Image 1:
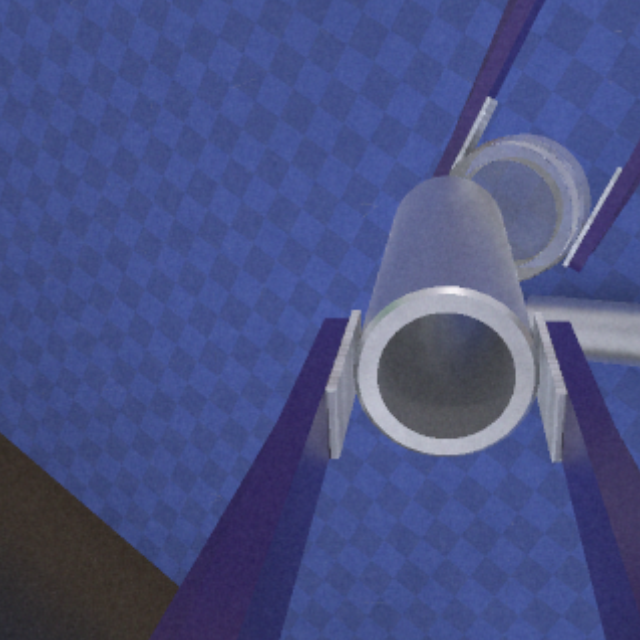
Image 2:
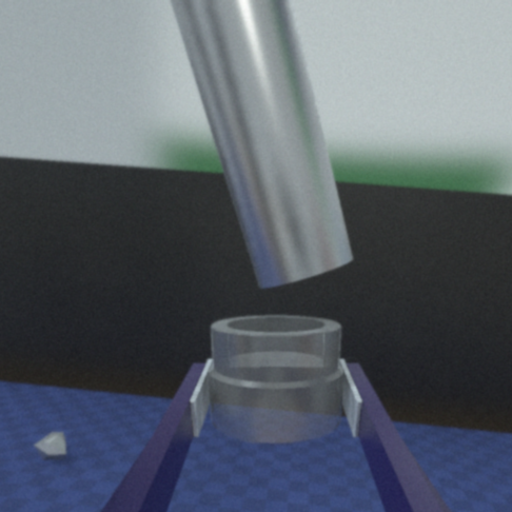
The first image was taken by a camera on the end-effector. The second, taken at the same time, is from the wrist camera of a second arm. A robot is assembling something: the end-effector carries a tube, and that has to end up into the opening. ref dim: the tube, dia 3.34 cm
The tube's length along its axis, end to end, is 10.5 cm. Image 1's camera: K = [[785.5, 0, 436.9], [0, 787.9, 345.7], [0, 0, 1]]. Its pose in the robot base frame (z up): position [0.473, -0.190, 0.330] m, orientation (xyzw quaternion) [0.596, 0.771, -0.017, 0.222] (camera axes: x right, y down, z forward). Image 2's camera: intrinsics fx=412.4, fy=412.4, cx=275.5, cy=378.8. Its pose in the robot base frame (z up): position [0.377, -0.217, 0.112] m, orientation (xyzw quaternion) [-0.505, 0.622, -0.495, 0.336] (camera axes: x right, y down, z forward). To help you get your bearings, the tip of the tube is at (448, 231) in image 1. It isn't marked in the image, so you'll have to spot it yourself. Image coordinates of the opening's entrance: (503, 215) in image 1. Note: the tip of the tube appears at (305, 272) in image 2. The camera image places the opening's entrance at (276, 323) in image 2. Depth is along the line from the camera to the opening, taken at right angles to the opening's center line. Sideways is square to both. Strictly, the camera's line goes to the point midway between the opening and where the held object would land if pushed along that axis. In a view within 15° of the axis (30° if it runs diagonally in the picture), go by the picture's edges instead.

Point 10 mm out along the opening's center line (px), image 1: (495, 219)
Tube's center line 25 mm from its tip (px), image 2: (284, 198)
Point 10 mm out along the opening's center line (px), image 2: (276, 293)
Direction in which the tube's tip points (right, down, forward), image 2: [0.29, 0.90, 0.31]
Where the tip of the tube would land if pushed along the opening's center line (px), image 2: (304, 320)
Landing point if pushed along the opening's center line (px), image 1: (463, 224)
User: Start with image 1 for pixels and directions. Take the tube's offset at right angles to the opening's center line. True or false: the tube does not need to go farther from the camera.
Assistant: True
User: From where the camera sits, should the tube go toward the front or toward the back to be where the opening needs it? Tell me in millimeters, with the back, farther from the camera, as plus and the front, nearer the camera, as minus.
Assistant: -12.9 mm
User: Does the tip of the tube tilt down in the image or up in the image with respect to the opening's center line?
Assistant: Up
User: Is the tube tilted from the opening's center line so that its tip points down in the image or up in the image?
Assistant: Up
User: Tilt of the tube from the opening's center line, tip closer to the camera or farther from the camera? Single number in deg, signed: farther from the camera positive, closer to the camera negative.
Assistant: 12
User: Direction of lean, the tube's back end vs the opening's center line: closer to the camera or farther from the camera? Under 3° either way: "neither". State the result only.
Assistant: Closer
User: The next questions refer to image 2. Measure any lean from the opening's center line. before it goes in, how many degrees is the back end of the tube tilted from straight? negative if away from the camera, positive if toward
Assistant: +3°
